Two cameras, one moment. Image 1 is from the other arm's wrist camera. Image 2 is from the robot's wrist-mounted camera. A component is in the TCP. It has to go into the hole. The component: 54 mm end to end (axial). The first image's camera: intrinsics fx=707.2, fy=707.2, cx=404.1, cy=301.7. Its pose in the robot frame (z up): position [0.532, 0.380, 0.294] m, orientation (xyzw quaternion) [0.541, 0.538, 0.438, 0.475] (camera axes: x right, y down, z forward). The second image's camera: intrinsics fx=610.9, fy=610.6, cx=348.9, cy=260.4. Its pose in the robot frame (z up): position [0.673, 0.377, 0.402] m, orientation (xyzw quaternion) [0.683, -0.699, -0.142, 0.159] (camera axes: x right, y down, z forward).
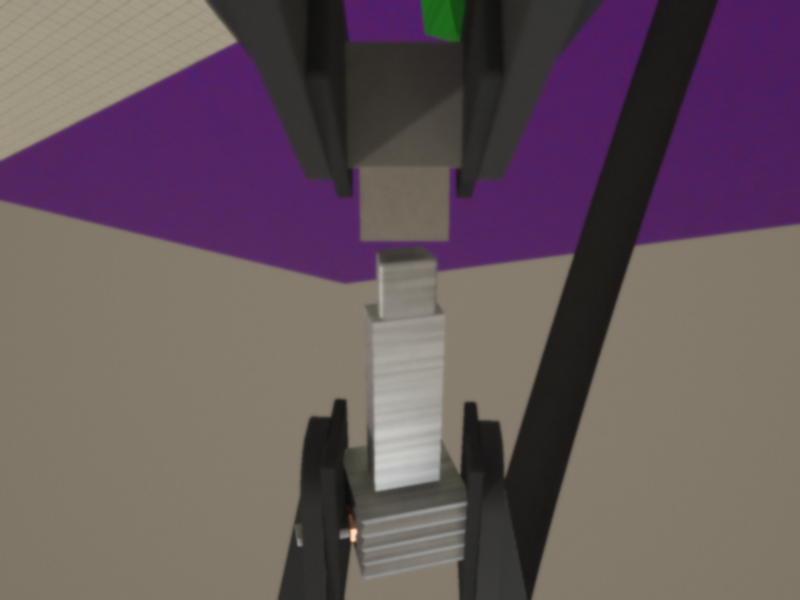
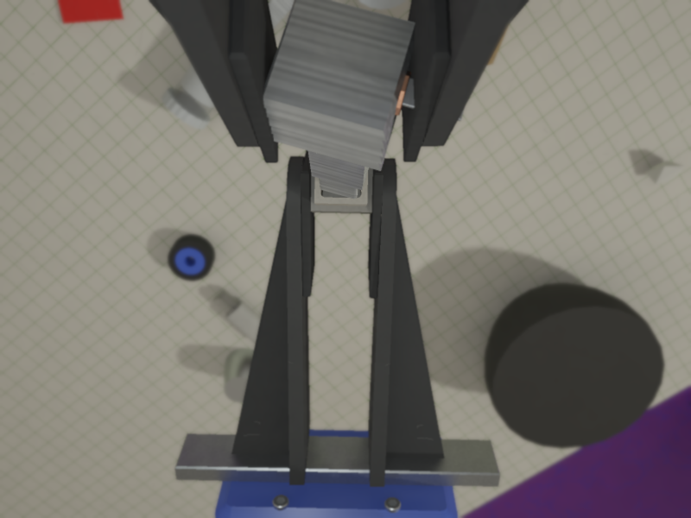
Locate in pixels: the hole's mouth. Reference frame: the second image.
[341, 184]
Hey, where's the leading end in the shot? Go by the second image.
[341, 183]
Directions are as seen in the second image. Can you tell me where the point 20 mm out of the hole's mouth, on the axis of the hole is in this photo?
[339, 176]
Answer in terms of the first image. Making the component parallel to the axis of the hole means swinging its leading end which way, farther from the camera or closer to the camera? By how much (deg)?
Farther, 14.1 degrees
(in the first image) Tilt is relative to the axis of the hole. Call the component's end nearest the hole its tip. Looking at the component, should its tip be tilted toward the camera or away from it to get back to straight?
away
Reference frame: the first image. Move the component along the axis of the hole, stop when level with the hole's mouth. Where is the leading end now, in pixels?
[404, 237]
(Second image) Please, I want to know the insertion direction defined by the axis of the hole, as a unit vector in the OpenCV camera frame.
[0.00, -0.05, 1.00]
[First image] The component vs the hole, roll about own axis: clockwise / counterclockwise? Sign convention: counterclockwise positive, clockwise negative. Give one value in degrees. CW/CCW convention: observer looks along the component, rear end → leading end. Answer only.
-15.0
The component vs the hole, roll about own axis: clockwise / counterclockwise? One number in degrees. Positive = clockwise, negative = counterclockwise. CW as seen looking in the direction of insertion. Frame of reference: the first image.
15.0
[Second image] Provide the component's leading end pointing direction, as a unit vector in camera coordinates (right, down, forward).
[-0.01, 0.20, 0.98]
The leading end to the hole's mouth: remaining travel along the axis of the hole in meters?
0.002 m
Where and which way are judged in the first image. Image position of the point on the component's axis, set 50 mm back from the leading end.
[402, 518]
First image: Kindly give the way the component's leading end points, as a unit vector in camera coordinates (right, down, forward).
[0.01, -0.90, -0.44]
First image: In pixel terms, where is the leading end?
[404, 254]
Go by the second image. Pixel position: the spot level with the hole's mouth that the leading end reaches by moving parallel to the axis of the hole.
[341, 184]
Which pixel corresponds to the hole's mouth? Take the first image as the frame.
[404, 237]
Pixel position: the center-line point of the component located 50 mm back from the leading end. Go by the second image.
[340, 72]
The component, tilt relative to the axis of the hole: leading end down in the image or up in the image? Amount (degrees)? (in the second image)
Down, 14.1 degrees
